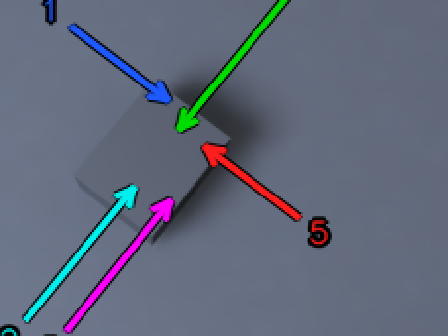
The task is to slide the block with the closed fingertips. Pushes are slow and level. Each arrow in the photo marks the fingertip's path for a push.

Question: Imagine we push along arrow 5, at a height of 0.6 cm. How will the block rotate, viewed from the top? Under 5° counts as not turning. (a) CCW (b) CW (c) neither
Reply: a
